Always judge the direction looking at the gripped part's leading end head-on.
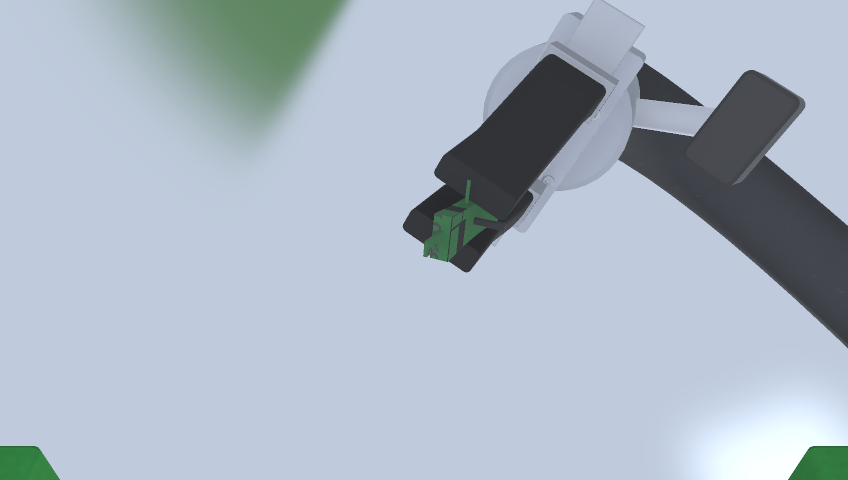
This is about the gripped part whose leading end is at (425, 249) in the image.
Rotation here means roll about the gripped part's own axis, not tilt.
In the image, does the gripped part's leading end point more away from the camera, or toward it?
Toward

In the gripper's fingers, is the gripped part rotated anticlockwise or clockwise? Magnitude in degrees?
25 degrees anticlockwise
